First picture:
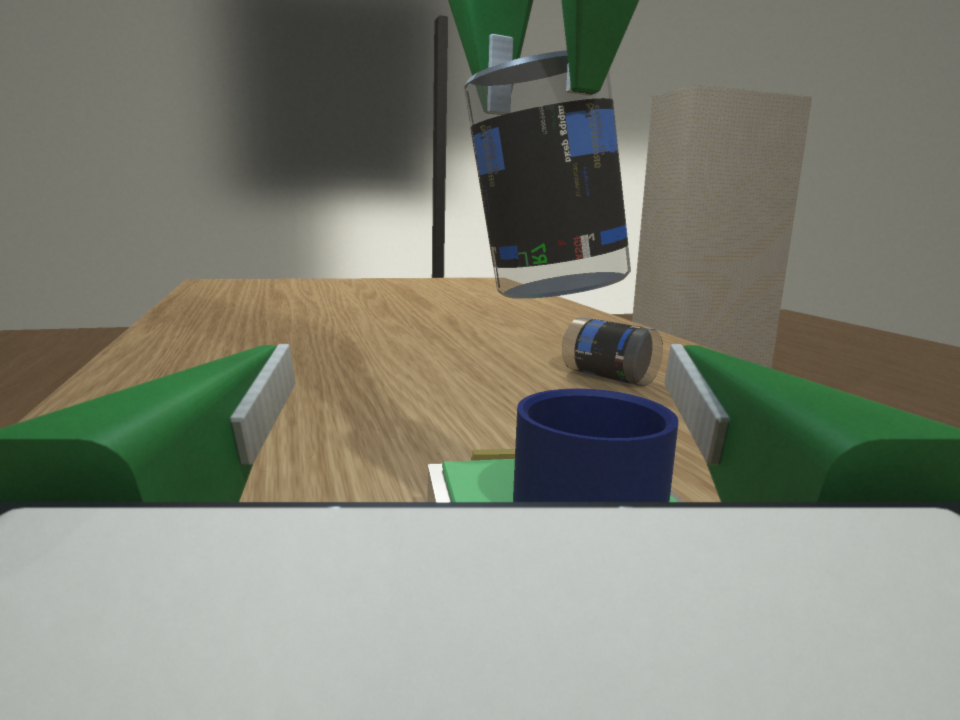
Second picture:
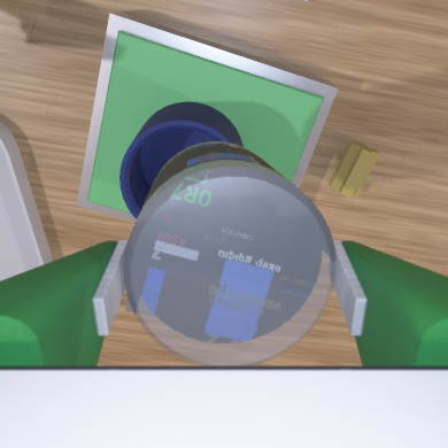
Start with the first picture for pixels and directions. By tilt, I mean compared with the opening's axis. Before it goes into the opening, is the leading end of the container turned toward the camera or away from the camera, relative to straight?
away

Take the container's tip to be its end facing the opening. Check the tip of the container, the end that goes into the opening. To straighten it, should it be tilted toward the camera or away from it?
Toward the camera

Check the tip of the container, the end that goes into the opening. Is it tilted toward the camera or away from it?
Away from it

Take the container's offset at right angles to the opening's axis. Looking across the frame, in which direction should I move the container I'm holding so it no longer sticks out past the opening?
To the right.

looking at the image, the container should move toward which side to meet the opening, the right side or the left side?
the right side

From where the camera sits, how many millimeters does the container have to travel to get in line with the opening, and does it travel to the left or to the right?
16.4 mm, to the right

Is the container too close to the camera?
No.

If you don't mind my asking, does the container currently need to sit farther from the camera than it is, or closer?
closer

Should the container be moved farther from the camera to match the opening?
No

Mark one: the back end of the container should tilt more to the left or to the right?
right
